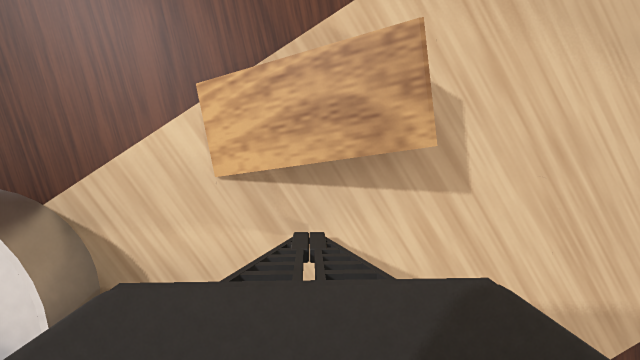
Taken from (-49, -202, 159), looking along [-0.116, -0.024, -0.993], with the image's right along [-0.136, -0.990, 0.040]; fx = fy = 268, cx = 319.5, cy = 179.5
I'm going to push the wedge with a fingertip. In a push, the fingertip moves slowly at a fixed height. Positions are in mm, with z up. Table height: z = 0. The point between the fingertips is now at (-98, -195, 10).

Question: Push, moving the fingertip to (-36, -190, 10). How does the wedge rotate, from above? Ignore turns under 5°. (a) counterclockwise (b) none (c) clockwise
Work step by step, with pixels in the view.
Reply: The push goes from (309, 237) to (283, 130).
In the view, it goes mostly up.
The center of mass is at (332, 108).
The push's line passes left of the center of mass.
Pushing up, left of the center of mass, turns it clockwise.
Answer: c
